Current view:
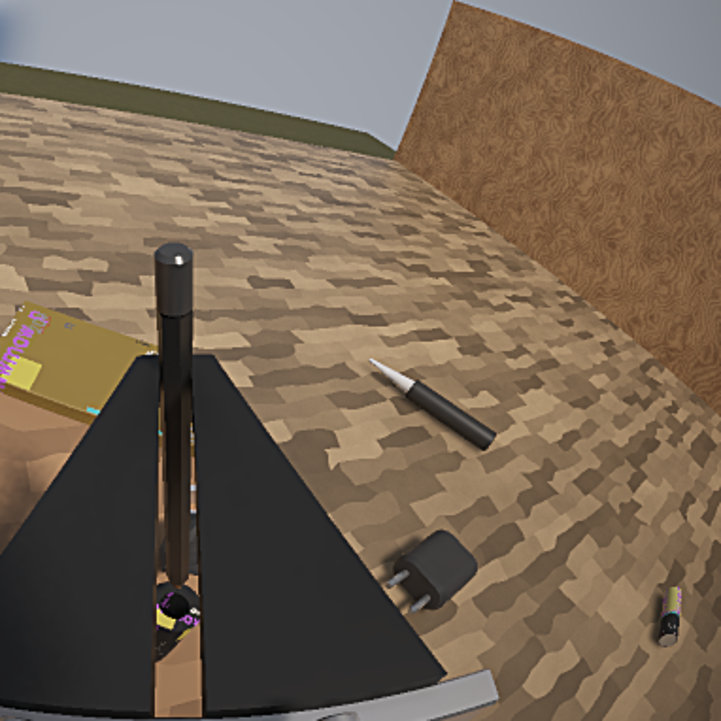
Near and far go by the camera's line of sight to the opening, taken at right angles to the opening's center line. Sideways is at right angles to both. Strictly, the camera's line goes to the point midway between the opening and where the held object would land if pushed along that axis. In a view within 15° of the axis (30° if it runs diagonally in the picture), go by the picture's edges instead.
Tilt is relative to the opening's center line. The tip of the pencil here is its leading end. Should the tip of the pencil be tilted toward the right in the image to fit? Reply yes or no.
no
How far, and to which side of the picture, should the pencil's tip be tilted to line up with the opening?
14° to the left
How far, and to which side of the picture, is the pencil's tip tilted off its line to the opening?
14° to the right
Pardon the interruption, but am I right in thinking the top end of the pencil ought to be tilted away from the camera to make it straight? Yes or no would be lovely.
Yes
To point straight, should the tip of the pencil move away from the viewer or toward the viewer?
toward
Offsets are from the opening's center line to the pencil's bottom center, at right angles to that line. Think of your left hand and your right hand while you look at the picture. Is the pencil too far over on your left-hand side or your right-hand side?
It's too far over on the left-hand side.
